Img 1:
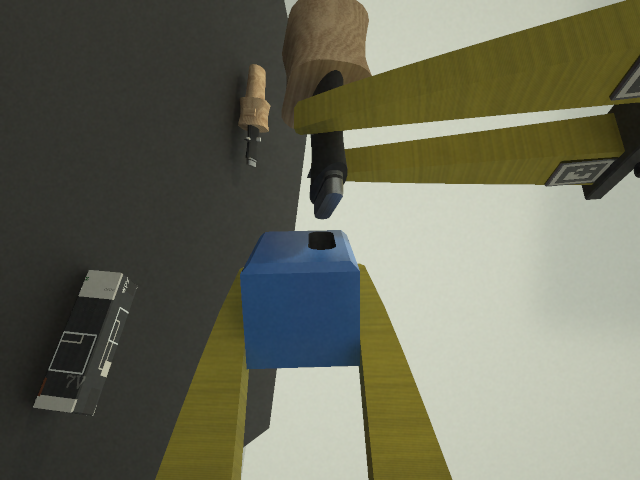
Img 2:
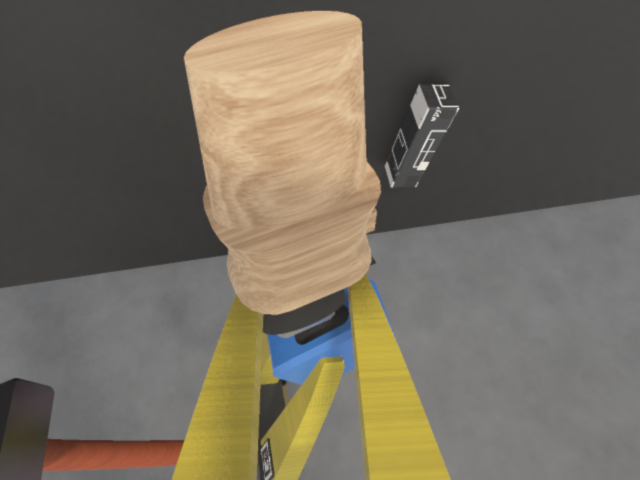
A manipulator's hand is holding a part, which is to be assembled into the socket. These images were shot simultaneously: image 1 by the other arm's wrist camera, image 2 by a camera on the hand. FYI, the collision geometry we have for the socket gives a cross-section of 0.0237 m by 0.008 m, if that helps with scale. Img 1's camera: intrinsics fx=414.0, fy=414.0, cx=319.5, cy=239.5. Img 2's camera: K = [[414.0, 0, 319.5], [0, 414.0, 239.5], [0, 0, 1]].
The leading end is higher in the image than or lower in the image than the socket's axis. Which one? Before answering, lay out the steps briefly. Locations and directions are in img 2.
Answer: Leading end at (306, 322), socket at (320, 324)
Gap along the axis ≈ 10.0 mm
Pushed straight in, it lands at (322, 329)
Its miss has a component of 4.3 px down in the image
Scale that way ≈ 2.87 px/mm
Offset = 4.3 / 2.87 = 1.5 mm
So: Lower
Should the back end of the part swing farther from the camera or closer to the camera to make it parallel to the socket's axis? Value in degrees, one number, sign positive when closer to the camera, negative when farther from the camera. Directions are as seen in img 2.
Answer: -24
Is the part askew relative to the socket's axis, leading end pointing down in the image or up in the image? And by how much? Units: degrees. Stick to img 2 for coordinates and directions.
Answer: Down, 22 deg
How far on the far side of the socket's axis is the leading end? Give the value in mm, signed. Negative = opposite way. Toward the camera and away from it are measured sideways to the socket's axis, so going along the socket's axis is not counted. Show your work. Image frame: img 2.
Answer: Img 2: leading end at (306, 322), socket at (320, 324)
Img 1: leading end at (328, 207), socket at (321, 239)
Let g be the gap along the axis, d the offset away from img 2's camera, and s the offset downward in img 2
s ≈ 1.5 mm
In img 2 it looks 4.8 mm out along the axis: 0.6 g + 0.8 d - 0.01 s = 4.8
In img 1 it looks 9.7 mm out along the axis: 0.97 g - 0.17 d - 0.17 s = 9.7
Solving: g = 10.0 mm, d = -1.5 mm
So: -1.5
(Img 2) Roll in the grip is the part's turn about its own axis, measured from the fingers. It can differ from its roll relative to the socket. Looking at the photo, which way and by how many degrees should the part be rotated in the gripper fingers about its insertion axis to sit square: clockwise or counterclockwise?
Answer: clockwise, 23°
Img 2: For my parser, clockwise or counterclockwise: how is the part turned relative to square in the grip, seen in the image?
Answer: counterclockwise
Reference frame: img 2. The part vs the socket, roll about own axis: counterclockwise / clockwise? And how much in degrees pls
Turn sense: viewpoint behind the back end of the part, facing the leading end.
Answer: Counterclockwise, 12 deg
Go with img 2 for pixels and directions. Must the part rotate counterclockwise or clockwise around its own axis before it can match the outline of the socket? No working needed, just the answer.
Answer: Clockwise
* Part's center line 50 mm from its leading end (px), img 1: (324, 71)
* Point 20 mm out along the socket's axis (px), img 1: (320, 173)
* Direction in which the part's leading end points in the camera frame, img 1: [0.02, 0.95, -0.33]
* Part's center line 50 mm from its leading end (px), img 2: (296, 228)
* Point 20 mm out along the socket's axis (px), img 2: (287, 307)
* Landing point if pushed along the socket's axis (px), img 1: (328, 239)
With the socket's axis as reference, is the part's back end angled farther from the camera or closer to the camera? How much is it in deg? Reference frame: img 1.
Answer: Farther, 33 deg
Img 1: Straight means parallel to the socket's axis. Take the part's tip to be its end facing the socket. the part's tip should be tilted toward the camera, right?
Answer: no
